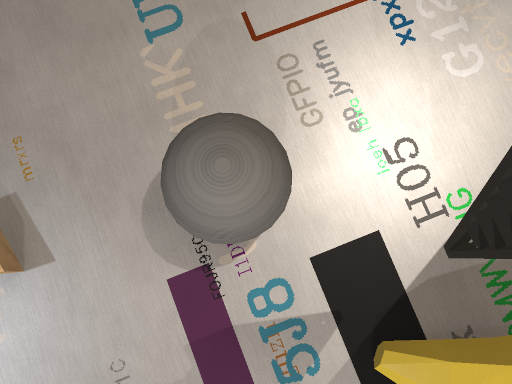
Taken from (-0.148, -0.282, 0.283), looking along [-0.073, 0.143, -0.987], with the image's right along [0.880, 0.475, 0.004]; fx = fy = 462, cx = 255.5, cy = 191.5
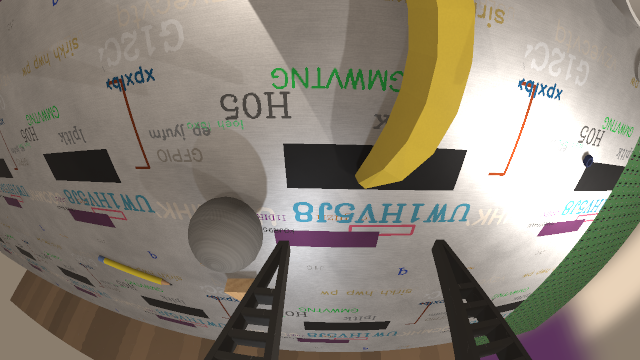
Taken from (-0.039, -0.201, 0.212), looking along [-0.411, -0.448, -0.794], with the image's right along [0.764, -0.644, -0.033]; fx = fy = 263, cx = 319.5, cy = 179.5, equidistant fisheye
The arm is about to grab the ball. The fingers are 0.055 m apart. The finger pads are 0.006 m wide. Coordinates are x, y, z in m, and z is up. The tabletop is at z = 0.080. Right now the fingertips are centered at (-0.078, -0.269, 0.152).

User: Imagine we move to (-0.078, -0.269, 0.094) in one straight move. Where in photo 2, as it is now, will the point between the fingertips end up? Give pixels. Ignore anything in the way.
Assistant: (353, 160)

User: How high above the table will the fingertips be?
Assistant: 0.014 m

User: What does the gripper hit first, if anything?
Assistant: The banana

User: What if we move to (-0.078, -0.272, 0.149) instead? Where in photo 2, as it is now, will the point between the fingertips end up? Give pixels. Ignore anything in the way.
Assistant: (368, 244)

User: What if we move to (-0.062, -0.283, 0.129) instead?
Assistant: (405, 205)
